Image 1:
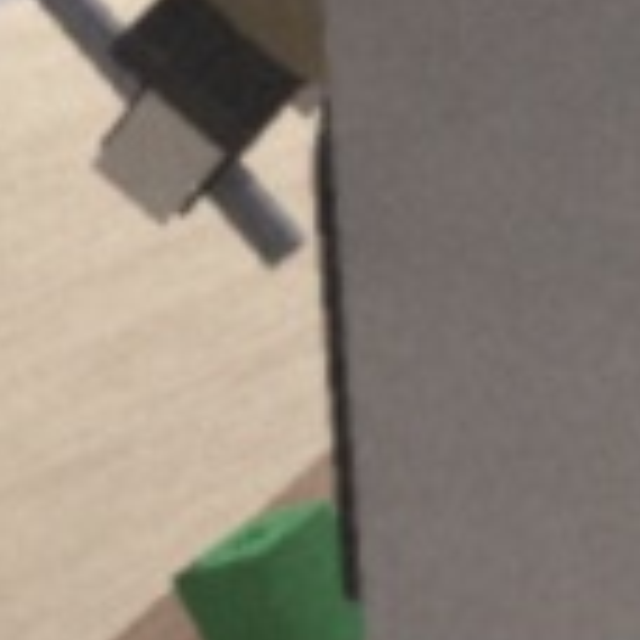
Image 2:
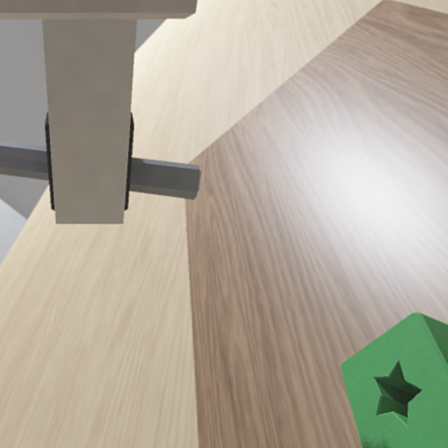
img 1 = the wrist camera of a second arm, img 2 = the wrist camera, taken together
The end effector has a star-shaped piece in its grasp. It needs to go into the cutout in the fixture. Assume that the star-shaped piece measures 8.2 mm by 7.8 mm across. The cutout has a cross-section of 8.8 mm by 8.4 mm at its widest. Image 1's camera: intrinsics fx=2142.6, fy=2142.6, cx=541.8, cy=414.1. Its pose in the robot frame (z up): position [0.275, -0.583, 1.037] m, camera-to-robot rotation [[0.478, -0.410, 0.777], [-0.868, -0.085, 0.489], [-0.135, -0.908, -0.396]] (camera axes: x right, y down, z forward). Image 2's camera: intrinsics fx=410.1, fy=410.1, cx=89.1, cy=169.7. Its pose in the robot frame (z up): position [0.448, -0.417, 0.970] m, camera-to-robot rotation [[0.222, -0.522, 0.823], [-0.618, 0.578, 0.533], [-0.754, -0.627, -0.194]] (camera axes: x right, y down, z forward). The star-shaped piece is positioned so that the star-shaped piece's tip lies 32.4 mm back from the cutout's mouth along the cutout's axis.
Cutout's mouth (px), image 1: x=248, y=538
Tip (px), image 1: x=289, y=256
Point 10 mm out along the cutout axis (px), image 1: x=216, y=478
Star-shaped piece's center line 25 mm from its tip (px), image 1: x=185, y=136
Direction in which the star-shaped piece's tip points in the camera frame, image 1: [0.65, 0.76, 0.03]
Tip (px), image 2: x=198, y=182
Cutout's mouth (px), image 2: x=394, y=393
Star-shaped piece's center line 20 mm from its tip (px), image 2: x=112, y=171
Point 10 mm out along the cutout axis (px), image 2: x=333, y=367
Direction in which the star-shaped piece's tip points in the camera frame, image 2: [0.98, 0.12, -0.15]
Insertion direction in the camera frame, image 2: [0.92, 0.38, -0.02]
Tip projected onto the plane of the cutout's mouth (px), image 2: x=331, y=237
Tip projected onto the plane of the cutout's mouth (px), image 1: x=380, y=436
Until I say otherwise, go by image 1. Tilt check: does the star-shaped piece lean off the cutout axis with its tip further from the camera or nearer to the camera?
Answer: Nearer
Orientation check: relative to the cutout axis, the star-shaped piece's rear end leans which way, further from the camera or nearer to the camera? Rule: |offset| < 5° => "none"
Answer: Further
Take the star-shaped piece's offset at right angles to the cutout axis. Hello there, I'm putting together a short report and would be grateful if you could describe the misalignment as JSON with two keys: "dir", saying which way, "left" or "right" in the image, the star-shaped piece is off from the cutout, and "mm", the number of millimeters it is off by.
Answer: {"dir": "right", "mm": 25}
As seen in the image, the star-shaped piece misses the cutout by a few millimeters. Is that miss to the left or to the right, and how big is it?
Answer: To the right, 25 mm
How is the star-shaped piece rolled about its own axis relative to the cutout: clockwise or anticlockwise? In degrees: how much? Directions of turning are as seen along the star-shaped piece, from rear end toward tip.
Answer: 2° anticlockwise
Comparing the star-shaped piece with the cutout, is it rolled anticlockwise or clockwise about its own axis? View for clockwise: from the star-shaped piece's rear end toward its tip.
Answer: Anticlockwise
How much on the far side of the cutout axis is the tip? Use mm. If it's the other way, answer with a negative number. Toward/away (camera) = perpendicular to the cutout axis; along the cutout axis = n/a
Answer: 27
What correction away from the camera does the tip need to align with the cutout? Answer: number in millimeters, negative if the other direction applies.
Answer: -27
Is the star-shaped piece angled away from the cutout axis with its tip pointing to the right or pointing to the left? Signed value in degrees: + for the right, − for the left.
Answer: 14
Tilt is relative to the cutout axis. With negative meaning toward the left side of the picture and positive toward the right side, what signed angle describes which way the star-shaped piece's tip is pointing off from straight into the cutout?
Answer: +14°
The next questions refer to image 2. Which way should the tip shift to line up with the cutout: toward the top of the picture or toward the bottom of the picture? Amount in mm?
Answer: 22 mm down
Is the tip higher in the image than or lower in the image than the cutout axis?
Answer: Higher
